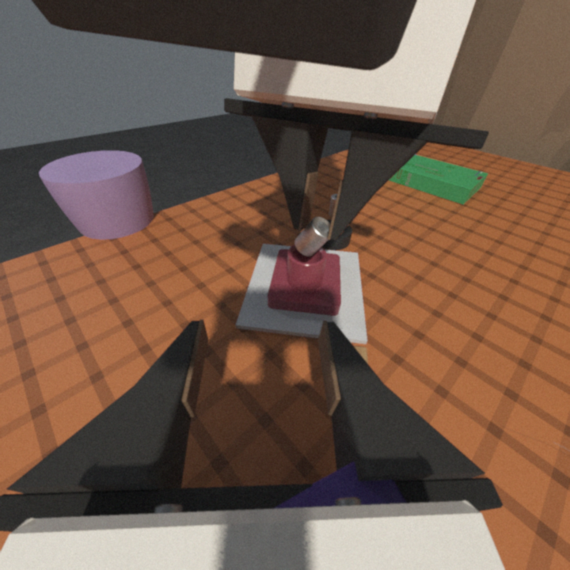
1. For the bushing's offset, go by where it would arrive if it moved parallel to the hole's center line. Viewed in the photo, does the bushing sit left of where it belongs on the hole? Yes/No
Yes
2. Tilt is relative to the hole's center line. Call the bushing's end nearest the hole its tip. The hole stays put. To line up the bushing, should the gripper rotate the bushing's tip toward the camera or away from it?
Rotate the tip 13.2° toward the camera.
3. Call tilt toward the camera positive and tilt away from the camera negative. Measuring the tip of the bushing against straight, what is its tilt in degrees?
-13.2°
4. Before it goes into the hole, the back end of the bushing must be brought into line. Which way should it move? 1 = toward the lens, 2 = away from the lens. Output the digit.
2
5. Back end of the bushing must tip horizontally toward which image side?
Left
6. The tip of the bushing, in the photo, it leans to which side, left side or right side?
left
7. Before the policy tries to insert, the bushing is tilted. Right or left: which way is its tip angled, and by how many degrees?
Left, 28.0 degrees
